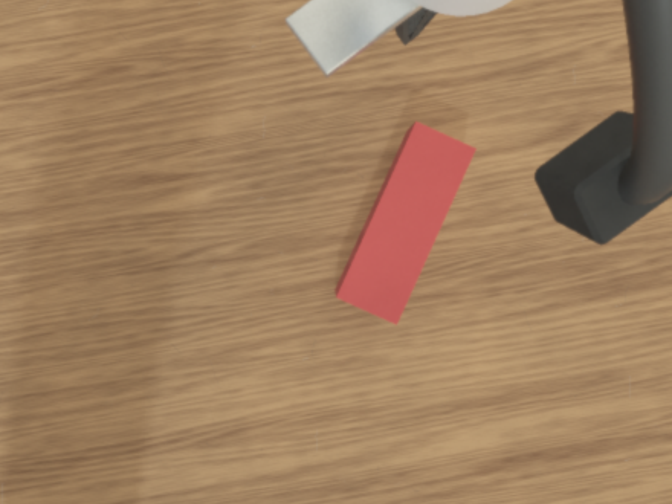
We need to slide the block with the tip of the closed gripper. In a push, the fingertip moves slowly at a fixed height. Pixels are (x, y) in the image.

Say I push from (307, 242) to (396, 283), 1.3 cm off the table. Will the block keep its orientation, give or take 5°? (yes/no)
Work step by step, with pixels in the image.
In the image, it goes mostly right.
The center of mass is at (402, 222).
The push's line passes below the center of mass.
Pushing right, below the center of mass, turns it counterclockwise.
Answer: no
